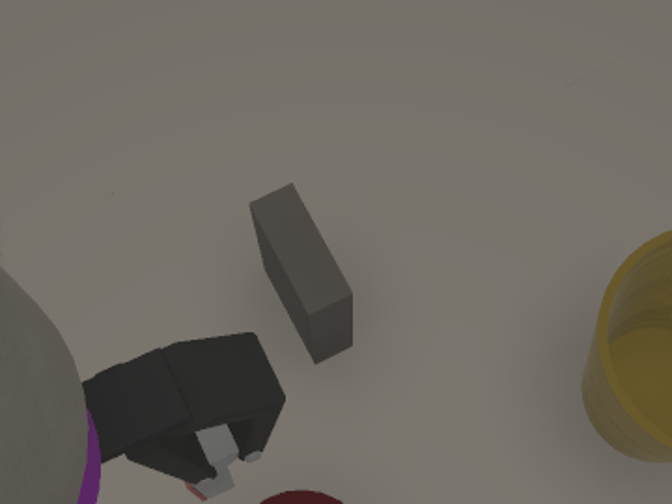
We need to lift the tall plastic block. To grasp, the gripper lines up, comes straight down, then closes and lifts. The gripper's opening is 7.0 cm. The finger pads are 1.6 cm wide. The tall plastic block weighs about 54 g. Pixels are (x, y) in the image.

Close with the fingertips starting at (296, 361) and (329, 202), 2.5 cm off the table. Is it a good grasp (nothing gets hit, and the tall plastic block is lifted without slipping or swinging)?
Yes.
